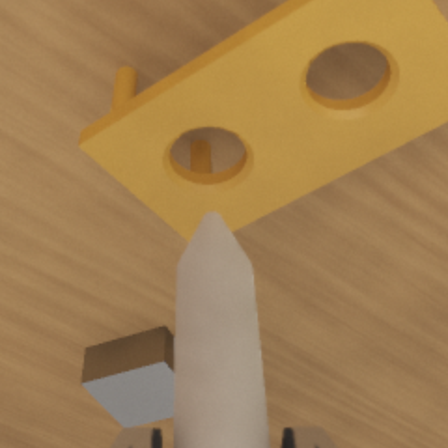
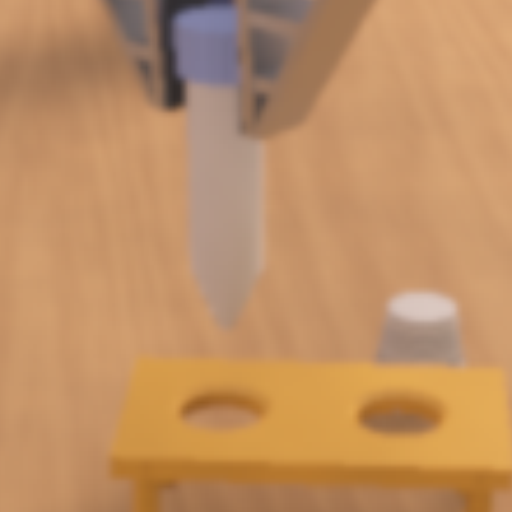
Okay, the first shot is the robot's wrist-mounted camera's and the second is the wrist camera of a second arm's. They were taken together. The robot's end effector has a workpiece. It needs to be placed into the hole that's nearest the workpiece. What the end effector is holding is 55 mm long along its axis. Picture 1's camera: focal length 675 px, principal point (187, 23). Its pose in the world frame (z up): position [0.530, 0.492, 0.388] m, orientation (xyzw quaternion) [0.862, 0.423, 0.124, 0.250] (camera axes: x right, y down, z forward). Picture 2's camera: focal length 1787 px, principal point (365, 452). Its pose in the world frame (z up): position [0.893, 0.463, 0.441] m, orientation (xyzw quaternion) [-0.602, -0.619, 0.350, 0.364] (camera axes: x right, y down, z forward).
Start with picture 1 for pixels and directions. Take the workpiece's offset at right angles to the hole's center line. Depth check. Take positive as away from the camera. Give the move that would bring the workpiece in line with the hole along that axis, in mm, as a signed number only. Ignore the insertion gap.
+1.4

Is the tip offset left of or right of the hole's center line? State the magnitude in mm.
0.3 mm right
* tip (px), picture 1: (212, 217)
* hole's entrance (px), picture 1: (208, 161)
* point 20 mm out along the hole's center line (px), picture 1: (211, 242)
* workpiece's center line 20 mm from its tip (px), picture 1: (216, 319)
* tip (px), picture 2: (226, 325)
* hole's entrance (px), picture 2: (221, 406)
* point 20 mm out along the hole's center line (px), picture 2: (220, 305)
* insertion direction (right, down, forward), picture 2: [-0.03, 0.87, 0.49]
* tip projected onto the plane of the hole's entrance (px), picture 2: (227, 403)
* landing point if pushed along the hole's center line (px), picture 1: (209, 156)

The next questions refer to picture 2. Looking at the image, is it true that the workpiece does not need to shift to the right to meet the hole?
Yes

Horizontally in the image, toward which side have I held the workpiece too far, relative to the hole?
The right.
